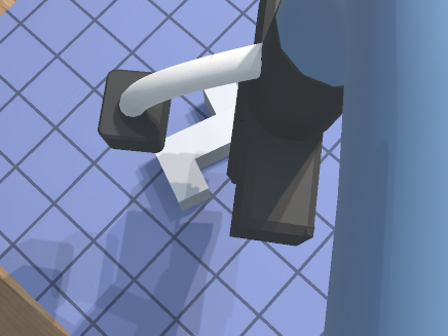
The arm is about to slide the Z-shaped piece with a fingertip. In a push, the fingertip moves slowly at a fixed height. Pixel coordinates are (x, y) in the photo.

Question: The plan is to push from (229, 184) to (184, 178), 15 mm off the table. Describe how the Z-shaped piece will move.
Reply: It slides, and turns clockwise by about 25° (seen from above).
